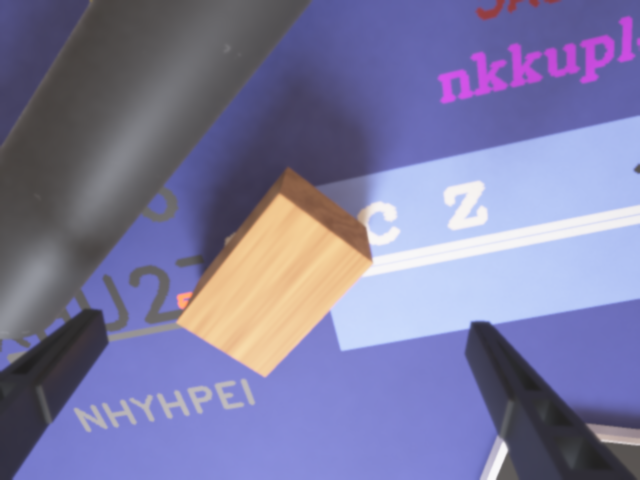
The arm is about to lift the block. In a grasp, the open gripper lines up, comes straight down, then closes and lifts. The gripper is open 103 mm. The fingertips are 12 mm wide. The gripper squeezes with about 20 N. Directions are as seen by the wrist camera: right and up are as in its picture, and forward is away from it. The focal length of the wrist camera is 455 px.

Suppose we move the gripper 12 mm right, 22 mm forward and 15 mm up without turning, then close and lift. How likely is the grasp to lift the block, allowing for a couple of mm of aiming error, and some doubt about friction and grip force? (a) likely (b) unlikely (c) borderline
a

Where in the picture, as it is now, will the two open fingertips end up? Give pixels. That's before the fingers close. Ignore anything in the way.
(171, 268) and (481, 277)

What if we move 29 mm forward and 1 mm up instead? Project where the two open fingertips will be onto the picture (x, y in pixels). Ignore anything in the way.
(145, 307) and (440, 316)

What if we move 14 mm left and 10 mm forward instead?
(76, 320) and (412, 330)
